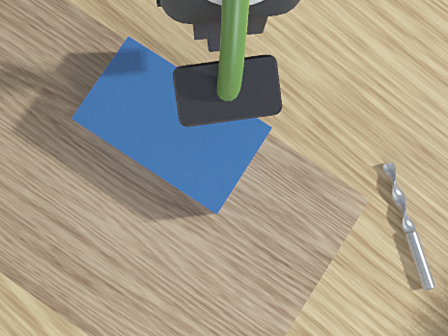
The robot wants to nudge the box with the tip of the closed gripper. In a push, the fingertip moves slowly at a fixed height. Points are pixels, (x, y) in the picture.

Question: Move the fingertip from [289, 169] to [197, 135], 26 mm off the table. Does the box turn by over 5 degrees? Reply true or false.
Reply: false
